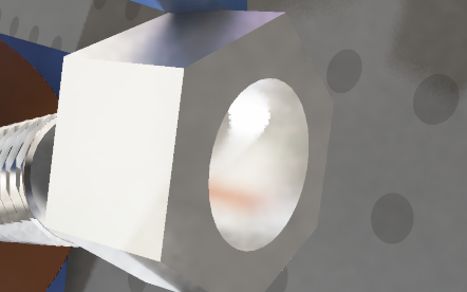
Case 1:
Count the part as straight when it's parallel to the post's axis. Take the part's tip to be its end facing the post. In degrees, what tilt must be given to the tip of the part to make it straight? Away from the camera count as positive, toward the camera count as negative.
+12°

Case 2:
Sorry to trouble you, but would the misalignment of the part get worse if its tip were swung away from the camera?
No

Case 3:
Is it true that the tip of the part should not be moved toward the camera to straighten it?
Yes

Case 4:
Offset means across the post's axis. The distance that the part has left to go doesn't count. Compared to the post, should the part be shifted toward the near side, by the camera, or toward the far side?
Toward the near side, 4.1 mm.

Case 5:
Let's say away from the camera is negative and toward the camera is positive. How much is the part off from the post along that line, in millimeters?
-4.1 mm

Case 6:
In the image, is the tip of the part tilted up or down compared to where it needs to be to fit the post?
up

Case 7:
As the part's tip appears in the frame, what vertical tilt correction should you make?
Tip tilted down

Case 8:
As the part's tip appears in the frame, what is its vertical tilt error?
Tip tilted up

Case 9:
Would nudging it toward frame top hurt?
Yes
